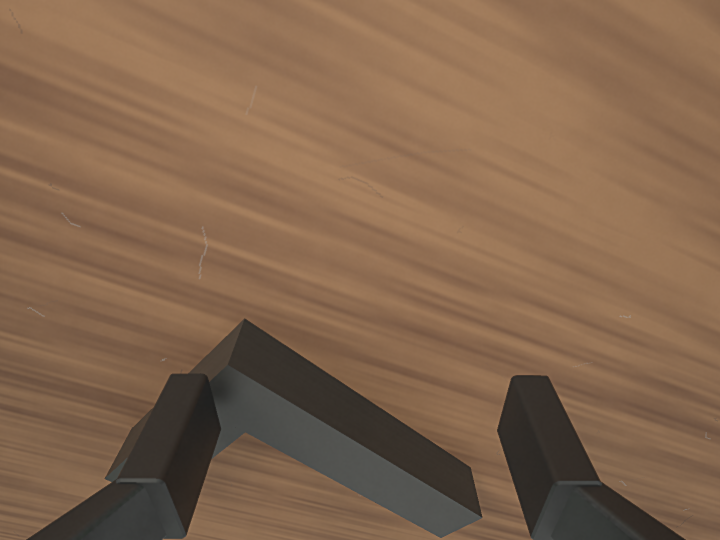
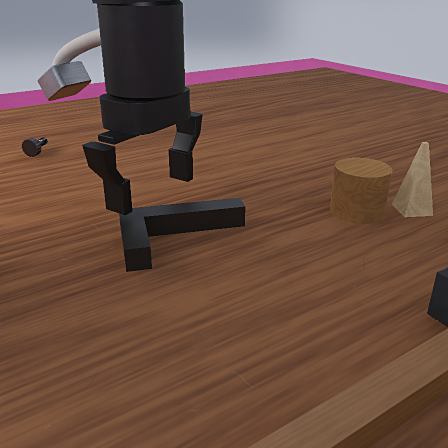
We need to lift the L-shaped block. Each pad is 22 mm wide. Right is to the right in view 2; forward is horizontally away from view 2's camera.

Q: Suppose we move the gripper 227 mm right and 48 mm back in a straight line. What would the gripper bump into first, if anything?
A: The cylinder
